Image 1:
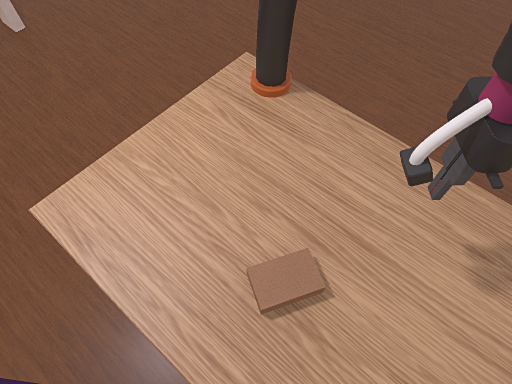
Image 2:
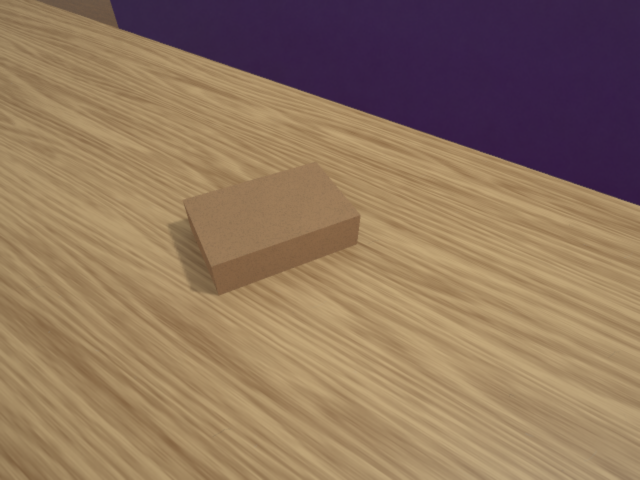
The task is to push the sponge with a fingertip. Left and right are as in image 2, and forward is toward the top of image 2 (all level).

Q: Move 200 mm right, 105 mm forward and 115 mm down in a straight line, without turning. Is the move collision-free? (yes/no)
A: no
